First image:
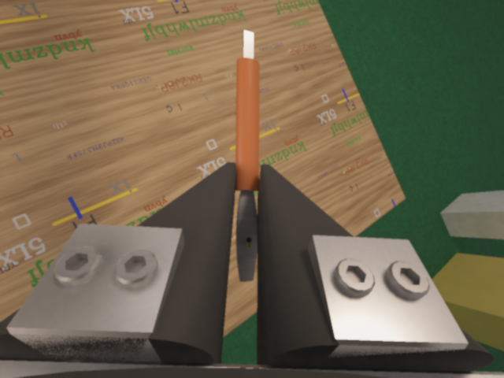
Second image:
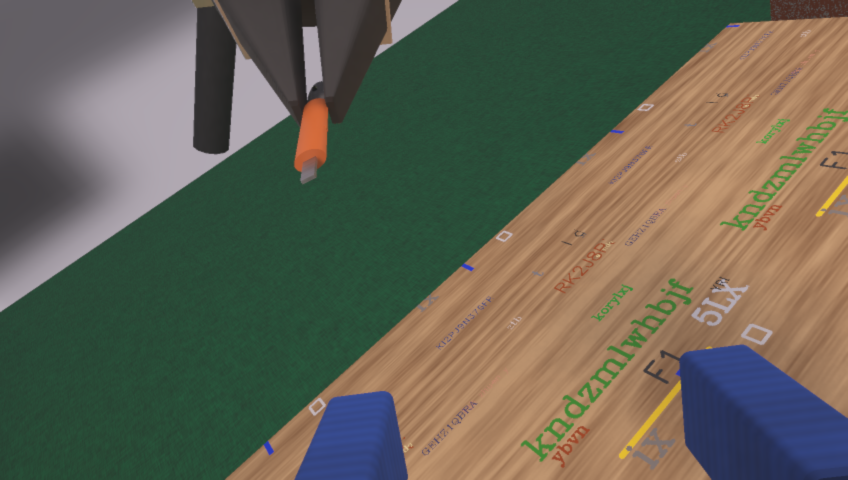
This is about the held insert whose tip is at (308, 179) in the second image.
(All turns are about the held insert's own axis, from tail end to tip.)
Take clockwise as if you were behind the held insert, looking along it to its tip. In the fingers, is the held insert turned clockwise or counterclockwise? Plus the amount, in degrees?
Clockwise, 19.4 degrees

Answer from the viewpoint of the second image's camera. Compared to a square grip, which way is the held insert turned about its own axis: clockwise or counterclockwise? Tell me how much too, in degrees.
Counterclockwise, 19.4 degrees
